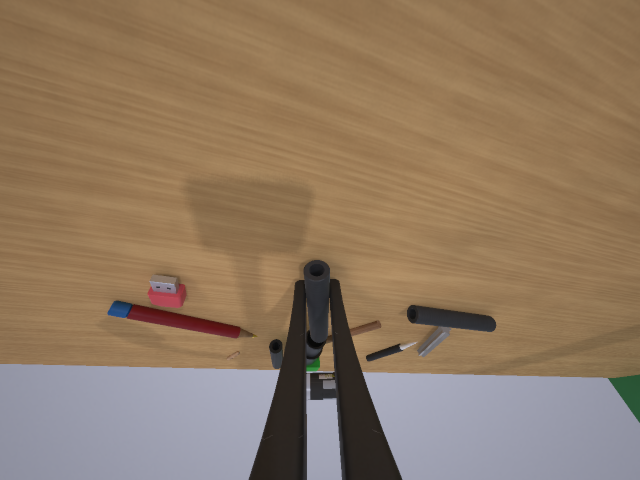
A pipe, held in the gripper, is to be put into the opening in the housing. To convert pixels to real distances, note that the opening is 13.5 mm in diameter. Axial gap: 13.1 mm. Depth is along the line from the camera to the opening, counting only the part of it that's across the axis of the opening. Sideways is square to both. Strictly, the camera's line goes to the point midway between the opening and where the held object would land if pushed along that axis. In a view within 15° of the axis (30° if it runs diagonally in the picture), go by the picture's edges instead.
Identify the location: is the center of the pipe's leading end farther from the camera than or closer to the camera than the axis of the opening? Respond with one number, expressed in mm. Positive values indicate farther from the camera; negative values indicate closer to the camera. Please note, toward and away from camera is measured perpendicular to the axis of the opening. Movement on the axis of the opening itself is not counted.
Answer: -0.6
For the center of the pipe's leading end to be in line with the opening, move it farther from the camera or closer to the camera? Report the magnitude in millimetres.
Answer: farther, 0.6 mm
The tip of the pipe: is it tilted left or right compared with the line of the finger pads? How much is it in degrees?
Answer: 0 deg
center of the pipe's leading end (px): (319, 333)
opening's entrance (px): (316, 337)
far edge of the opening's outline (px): (320, 330)
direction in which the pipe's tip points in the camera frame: [0.01, 0.69, 0.72]
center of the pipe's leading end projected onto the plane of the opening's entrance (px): (315, 338)
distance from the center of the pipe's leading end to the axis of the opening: 0.7 mm
